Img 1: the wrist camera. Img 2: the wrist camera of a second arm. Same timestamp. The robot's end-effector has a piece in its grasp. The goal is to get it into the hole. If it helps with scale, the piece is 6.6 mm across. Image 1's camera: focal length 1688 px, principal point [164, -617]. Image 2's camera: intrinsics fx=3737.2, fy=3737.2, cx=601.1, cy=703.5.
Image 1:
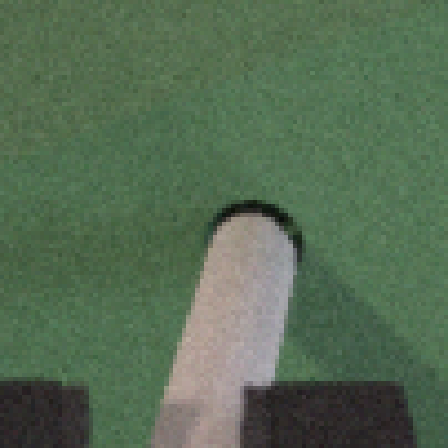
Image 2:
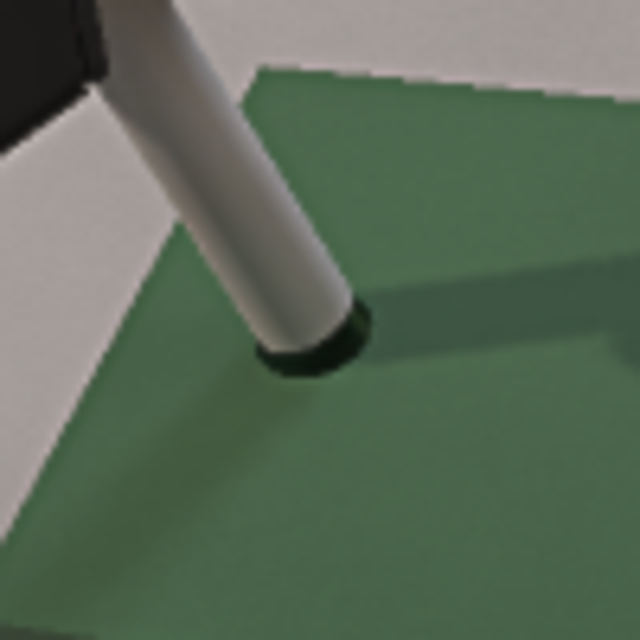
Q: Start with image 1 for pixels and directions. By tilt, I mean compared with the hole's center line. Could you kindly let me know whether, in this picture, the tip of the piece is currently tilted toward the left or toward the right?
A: The tip is tilted toward the right.
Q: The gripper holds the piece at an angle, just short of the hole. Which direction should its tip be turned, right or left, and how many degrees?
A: Left, 6 degrees
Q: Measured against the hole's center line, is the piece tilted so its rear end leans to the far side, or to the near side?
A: Near side
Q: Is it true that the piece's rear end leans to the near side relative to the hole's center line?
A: Yes
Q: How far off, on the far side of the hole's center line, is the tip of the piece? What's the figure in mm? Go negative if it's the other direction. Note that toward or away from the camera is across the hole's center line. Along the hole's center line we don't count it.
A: -0.2
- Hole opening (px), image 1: [253, 245]
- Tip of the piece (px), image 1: [252, 258]
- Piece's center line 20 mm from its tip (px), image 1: [215, 406]
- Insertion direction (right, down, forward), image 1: [0.08, -0.17, 0.98]
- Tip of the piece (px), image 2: [304, 314]
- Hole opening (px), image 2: [313, 334]
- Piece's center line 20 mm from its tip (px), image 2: [157, 81]
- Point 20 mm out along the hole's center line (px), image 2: [231, 101]
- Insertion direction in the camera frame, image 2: [0.19, 0.62, 0.76]
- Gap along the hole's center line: 1.8 mm
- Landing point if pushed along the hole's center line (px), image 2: [311, 334]
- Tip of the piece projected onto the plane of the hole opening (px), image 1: [253, 243]
